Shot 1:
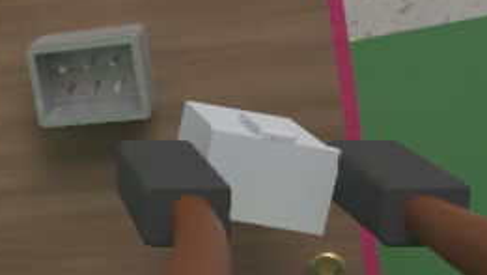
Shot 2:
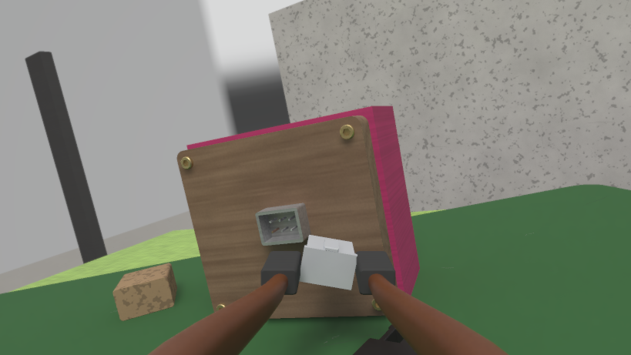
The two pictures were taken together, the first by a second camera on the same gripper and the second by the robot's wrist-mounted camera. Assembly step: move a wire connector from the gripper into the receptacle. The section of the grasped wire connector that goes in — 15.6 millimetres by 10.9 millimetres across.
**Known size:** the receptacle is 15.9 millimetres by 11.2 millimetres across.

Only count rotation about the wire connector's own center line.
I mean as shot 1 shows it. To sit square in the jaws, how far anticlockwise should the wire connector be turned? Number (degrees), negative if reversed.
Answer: 10
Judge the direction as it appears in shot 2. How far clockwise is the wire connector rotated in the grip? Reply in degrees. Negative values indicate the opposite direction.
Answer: 10
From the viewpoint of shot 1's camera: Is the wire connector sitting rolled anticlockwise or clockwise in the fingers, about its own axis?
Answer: clockwise
